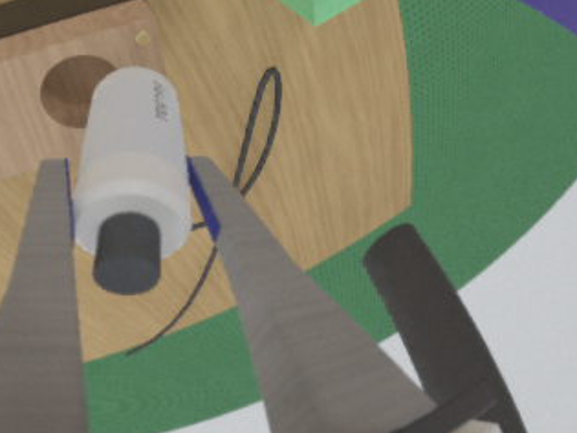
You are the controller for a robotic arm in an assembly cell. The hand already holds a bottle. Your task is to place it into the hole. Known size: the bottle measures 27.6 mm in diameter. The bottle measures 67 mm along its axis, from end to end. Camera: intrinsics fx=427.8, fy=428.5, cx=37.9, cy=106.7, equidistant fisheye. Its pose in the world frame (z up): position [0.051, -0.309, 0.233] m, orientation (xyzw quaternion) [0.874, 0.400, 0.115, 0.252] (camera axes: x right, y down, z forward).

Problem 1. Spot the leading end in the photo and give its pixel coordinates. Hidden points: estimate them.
[135, 102]
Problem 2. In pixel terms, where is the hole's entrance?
[82, 93]
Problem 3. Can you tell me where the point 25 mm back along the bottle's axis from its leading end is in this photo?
[133, 149]
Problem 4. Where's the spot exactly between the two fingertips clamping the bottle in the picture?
[127, 163]
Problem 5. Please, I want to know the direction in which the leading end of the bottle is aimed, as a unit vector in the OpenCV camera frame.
[0.20, -0.52, 0.83]
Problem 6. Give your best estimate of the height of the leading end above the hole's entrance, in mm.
9
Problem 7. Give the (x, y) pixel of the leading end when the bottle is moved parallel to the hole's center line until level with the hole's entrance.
[130, 89]
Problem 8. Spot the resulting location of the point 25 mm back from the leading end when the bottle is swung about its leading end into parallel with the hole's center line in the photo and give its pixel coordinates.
[151, 150]
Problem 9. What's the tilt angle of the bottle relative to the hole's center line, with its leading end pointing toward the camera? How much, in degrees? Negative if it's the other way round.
-3.8
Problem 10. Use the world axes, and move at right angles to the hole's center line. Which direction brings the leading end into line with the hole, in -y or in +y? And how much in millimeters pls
13 mm -y
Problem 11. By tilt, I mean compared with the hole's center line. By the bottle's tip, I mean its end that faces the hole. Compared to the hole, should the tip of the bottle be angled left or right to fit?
Left.
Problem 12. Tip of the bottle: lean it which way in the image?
Left
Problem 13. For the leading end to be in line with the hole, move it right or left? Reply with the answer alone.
left
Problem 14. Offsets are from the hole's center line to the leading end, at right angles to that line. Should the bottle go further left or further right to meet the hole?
left
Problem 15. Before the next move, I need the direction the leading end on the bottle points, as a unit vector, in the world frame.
[0.13, 0.15, -0.98]
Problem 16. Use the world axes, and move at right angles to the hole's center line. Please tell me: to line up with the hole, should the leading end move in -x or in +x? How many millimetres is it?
9 mm -x
